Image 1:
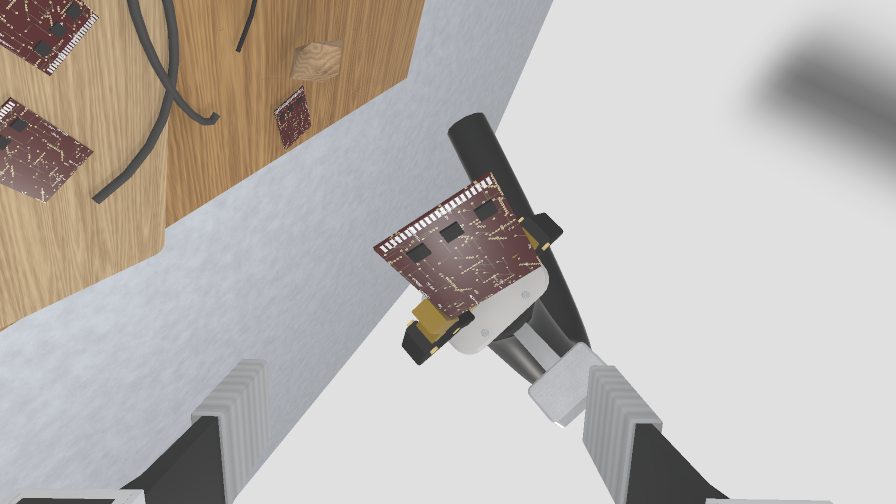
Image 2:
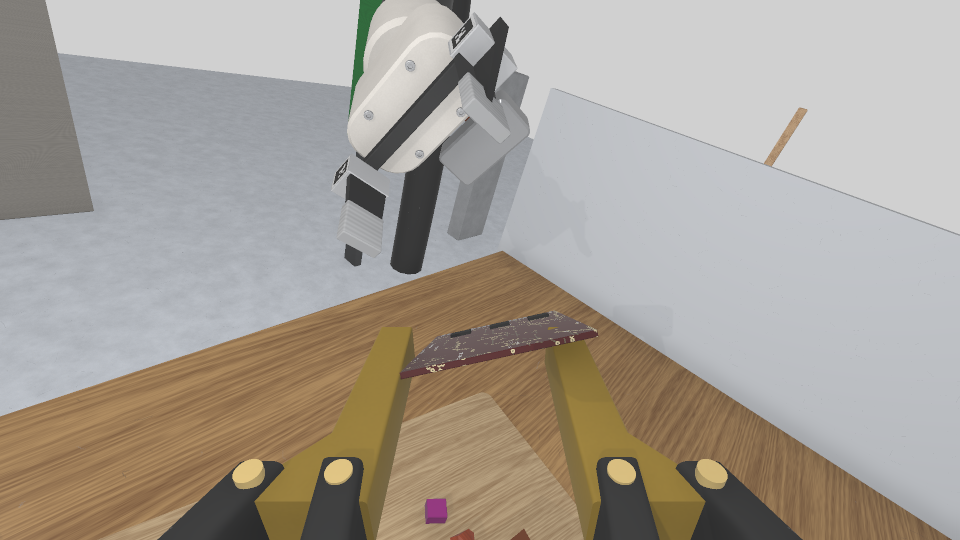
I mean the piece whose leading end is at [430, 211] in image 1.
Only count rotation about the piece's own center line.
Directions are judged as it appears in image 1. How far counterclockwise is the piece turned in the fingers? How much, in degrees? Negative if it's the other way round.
-13
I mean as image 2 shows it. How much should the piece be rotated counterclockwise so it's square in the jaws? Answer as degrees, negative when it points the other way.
-13
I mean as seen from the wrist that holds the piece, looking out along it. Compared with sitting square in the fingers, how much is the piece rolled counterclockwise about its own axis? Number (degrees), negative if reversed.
+13
